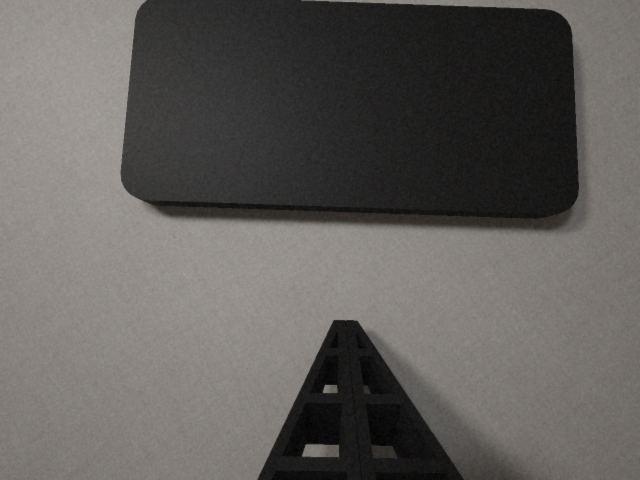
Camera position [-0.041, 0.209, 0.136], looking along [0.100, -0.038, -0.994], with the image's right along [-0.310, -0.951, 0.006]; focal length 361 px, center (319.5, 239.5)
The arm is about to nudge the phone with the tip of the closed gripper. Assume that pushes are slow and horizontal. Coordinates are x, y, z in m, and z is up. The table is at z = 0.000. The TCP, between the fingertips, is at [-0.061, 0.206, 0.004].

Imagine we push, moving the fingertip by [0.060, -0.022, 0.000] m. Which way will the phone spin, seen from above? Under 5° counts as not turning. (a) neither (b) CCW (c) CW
a

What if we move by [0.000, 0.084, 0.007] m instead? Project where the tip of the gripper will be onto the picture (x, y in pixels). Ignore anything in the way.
[106, 412]

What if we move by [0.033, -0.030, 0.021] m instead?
[406, 206]

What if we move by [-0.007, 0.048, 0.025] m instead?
[197, 420]

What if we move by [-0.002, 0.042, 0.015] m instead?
[222, 384]

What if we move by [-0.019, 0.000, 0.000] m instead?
[362, 379]
